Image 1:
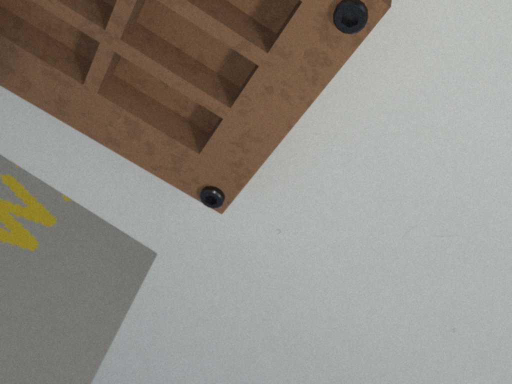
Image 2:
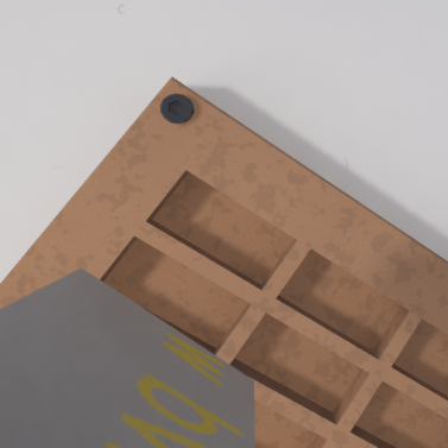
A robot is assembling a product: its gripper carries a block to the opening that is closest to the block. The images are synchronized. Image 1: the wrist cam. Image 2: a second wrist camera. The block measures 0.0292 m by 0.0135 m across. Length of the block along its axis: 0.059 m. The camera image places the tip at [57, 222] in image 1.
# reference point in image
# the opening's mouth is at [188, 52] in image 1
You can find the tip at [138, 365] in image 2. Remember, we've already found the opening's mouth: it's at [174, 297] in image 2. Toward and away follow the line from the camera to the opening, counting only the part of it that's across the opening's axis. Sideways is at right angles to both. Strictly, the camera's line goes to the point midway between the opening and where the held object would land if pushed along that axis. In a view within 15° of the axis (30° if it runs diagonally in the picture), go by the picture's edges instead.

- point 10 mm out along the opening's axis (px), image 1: [173, 74]
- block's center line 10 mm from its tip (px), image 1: [21, 270]
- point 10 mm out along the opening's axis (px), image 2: [169, 305]
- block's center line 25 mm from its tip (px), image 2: [99, 428]
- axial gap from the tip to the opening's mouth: 57 mm
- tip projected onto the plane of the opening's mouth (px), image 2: [181, 301]
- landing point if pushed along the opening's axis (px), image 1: [181, 48]
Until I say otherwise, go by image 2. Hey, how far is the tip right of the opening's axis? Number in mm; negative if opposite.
1
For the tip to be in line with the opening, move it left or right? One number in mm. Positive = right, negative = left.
-1
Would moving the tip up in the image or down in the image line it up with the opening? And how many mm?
up, 1 mm
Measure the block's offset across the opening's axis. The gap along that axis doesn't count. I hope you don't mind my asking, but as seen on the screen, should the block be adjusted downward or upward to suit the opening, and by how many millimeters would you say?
Upward, 1 mm
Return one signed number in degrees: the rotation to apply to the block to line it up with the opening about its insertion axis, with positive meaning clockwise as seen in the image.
-4
